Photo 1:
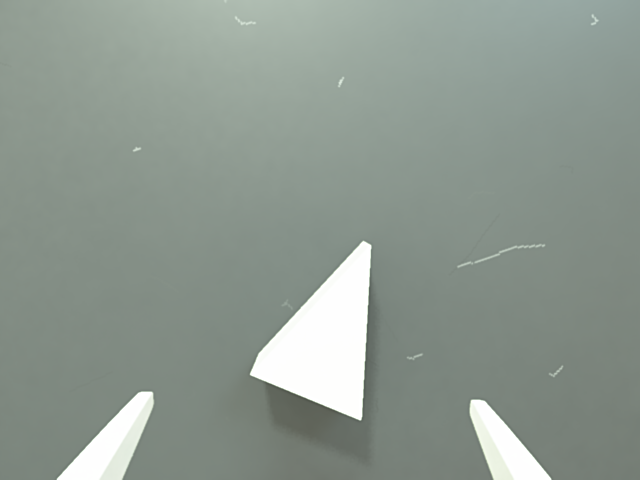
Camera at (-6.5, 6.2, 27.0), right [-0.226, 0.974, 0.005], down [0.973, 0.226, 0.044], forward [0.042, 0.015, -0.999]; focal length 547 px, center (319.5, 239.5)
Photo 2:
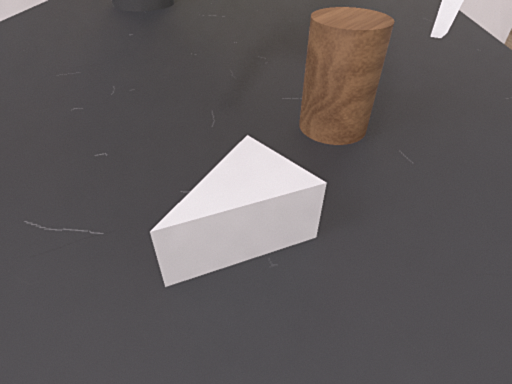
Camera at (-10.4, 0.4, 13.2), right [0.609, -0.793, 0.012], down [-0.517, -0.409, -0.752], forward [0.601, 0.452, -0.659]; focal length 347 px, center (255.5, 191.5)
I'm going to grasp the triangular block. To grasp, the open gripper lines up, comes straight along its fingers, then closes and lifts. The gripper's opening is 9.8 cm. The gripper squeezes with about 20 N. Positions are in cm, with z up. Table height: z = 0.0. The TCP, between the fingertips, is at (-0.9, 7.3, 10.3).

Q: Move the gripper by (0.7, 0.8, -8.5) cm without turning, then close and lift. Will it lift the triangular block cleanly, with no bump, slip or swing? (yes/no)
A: yes

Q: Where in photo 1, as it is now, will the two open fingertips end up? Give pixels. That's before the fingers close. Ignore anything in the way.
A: (222, 354) and (432, 359)

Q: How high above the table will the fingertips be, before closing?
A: 1.8 cm

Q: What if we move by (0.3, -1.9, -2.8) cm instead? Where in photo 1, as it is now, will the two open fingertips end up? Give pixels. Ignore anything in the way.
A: (124, 367) and (396, 374)

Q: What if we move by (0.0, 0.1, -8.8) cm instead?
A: (210, 335) and (419, 341)

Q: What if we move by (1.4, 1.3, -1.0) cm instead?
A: (191, 436) and (489, 443)
